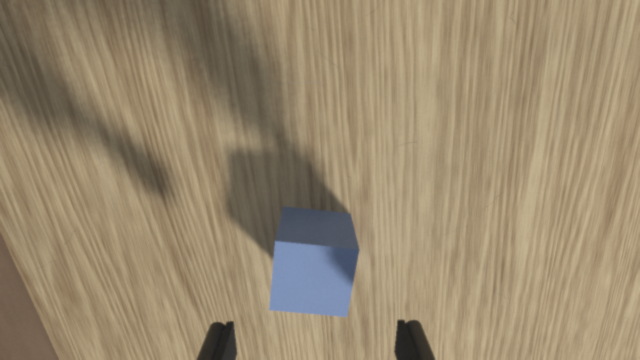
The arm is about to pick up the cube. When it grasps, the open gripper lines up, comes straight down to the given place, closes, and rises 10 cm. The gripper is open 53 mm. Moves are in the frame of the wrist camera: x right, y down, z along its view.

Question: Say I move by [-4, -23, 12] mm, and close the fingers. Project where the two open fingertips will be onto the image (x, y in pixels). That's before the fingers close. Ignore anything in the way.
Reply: [233, 257] and [377, 256]

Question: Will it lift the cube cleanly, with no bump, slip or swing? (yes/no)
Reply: yes
